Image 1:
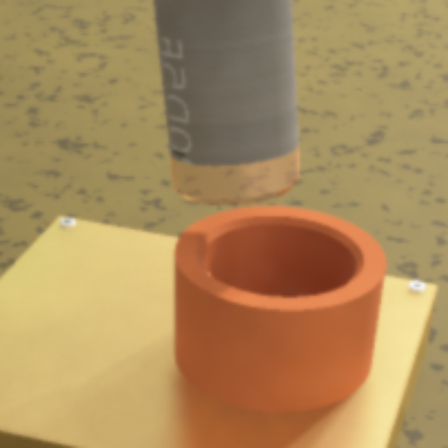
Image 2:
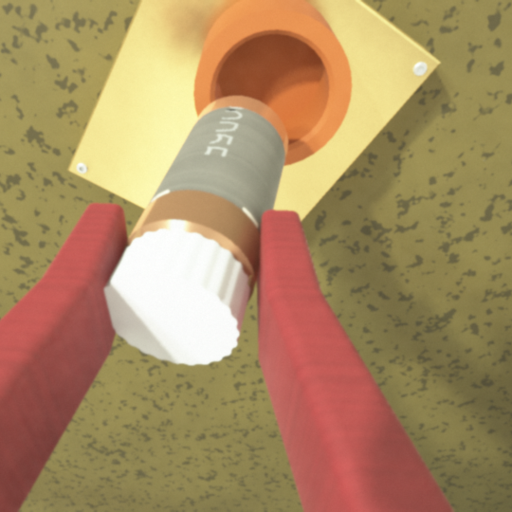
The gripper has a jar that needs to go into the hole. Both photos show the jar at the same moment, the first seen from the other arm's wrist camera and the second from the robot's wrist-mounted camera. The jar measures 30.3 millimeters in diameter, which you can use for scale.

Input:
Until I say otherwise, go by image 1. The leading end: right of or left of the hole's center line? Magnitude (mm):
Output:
left, 11.3 mm

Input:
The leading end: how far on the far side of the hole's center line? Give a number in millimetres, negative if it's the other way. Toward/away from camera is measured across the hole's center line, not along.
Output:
6.7

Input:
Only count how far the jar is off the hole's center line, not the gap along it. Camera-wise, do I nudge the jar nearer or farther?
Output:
nearer

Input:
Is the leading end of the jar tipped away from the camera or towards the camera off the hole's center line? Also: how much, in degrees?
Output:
towards, 8.7 degrees

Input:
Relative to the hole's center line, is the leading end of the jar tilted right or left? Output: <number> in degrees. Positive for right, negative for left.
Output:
7.1

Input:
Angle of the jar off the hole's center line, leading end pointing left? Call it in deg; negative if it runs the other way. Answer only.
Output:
-7.1
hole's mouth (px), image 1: (280, 254)
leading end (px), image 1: (237, 188)
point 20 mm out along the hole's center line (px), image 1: (286, 176)
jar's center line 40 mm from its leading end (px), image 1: (223, 8)
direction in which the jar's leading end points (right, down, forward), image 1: [0.07, 0.84, 0.54]
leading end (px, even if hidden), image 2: (241, 139)
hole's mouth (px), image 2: (271, 97)
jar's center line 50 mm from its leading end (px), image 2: (201, 239)
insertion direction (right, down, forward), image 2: [0.04, -0.63, 0.78]
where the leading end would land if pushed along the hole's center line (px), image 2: (241, 122)
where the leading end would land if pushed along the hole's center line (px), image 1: (235, 238)

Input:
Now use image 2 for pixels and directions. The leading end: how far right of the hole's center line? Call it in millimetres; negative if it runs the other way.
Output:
-10.4

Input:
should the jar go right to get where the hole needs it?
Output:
yes
